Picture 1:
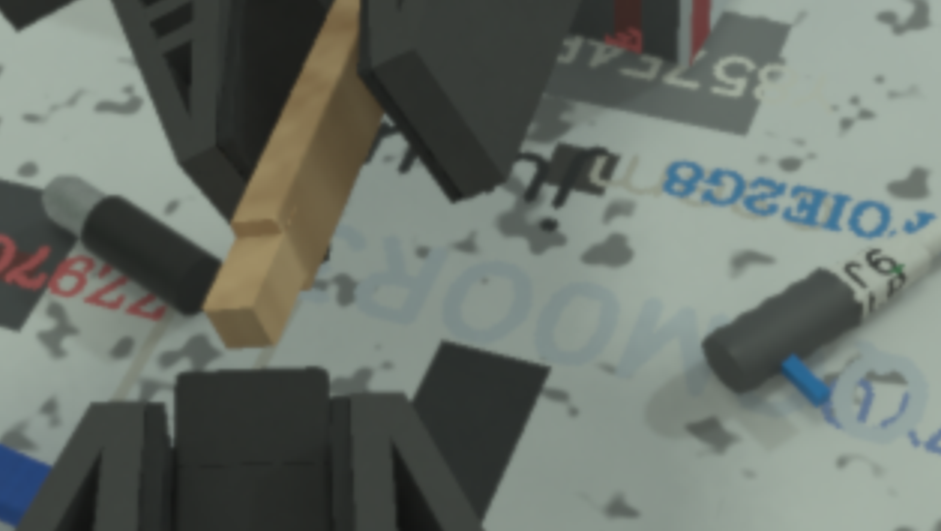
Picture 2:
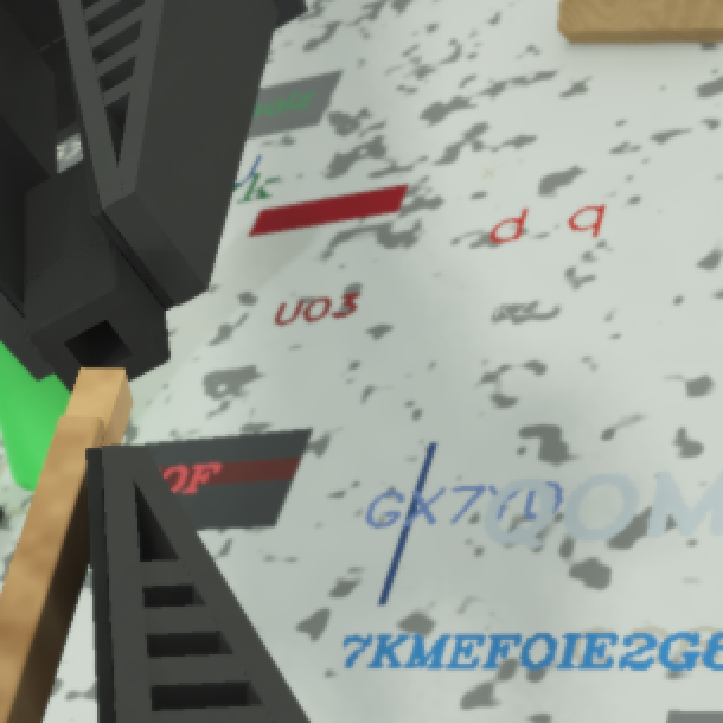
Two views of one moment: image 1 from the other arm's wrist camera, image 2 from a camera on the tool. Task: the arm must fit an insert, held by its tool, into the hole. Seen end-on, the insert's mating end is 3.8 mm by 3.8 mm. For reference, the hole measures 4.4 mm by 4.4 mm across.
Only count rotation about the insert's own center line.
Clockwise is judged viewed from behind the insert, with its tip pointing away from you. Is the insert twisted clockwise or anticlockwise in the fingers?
Anticlockwise

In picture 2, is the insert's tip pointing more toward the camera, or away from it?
Away

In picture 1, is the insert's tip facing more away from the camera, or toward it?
Toward

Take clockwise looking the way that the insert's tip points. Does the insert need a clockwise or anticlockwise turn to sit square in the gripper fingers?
Clockwise

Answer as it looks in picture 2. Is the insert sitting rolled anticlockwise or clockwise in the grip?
Anticlockwise
